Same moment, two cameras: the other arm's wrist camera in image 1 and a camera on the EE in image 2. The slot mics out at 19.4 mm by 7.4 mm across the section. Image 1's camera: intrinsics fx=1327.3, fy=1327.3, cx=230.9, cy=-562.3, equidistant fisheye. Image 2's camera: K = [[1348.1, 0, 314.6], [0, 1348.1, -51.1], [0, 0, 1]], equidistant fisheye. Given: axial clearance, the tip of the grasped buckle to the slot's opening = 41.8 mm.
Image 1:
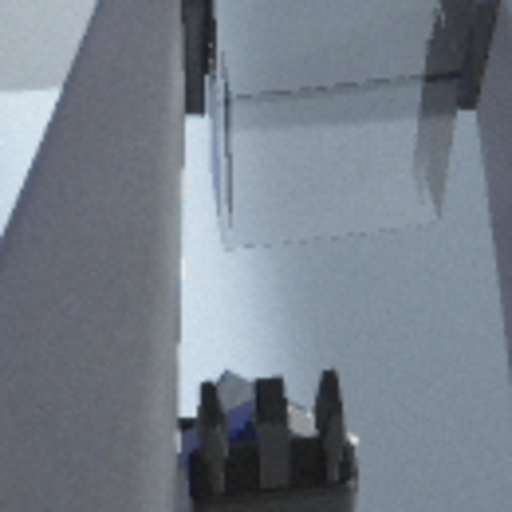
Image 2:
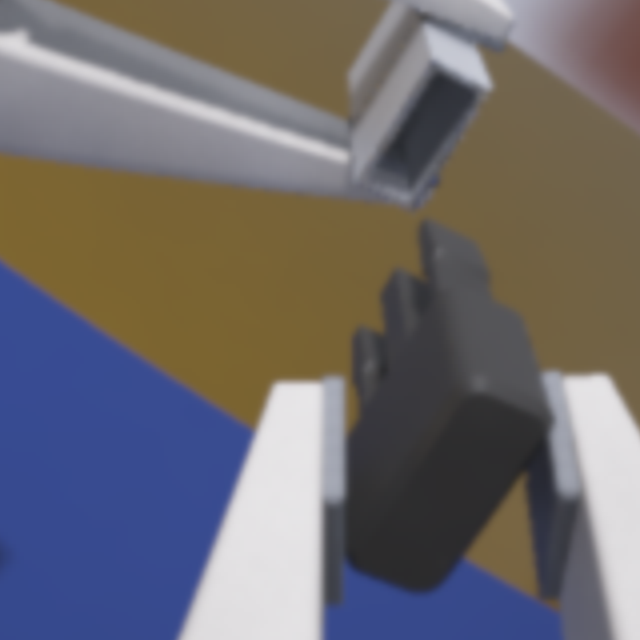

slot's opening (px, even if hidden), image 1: (323, 202)
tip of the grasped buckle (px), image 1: (271, 398)
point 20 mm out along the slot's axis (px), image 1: (317, 300)
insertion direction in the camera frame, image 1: [-0.01, -0.93, -0.36]
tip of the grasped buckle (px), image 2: (414, 290)
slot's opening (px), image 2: (422, 137)
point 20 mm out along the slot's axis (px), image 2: (433, 189)
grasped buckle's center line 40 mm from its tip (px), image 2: (446, 481)
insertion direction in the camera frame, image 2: [0.01, -0.20, 0.98]
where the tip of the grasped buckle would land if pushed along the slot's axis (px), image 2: (396, 162)
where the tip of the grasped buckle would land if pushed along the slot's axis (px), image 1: (274, 218)
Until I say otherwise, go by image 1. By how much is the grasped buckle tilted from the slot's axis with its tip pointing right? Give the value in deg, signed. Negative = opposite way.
-1
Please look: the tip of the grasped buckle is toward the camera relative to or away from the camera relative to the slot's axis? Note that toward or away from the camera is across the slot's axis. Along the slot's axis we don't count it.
toward
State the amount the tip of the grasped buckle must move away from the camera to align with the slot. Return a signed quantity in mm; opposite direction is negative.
2.2
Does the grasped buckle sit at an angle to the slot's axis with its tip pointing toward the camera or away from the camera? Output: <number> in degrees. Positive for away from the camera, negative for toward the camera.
0
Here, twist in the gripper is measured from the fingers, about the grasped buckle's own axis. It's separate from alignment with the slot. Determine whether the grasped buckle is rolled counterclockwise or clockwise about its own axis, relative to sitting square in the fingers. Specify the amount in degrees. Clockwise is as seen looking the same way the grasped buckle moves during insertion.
clockwise, 29°
